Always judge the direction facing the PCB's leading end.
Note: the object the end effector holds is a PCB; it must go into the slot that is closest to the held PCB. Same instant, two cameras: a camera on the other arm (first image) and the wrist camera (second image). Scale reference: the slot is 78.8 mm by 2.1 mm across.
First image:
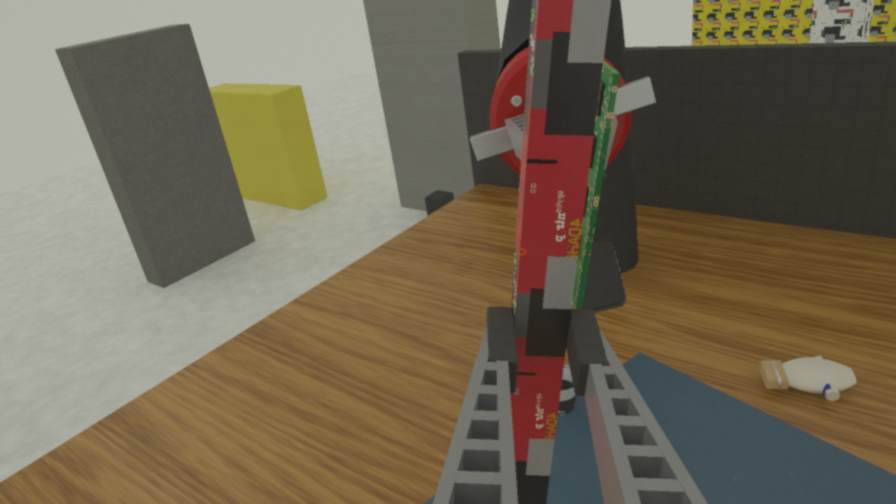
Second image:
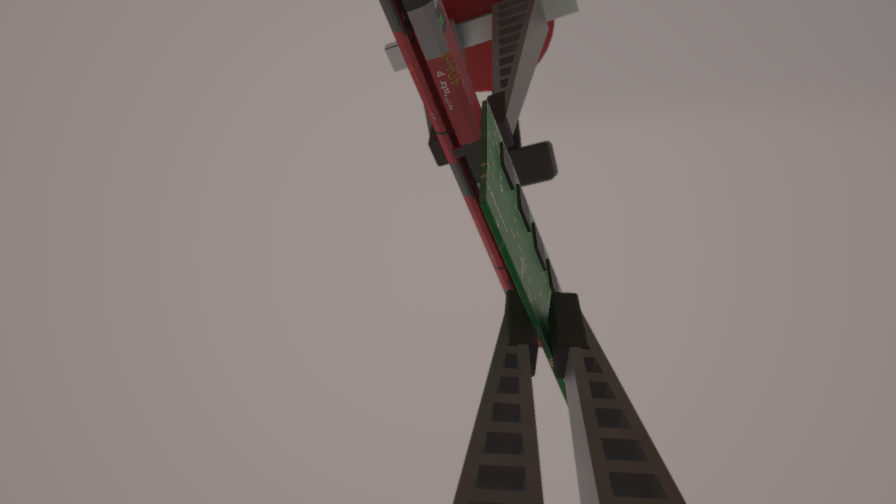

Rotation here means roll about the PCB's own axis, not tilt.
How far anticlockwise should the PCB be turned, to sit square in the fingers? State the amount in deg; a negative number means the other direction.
23.7
